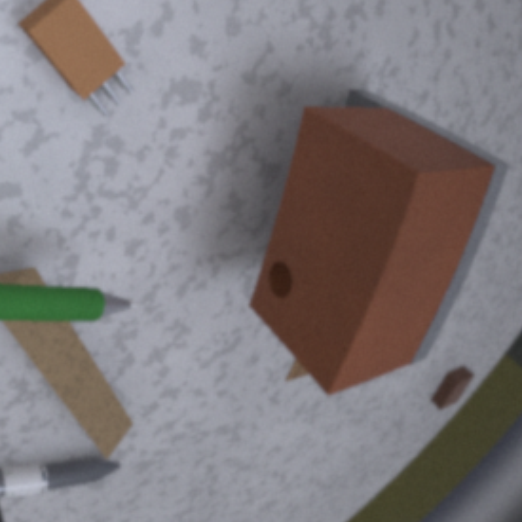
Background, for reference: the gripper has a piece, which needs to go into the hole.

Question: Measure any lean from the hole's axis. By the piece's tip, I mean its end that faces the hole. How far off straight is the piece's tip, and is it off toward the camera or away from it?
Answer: 15°, away from the camera
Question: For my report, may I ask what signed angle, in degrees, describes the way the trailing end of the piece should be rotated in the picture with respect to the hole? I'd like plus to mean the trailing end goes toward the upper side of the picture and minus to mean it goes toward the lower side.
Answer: -6°
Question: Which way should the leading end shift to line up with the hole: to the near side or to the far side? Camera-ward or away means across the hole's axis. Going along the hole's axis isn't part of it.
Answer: near side
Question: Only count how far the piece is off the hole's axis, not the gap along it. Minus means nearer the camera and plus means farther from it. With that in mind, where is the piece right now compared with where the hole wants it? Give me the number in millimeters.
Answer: +4.4 mm
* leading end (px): (138, 304)
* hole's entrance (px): (280, 279)
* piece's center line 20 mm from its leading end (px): (87, 304)
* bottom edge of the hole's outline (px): (282, 298)
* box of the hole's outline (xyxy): [268, 261, 292, 298]
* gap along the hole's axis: 55.3 mm
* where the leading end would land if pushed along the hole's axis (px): (272, 282)
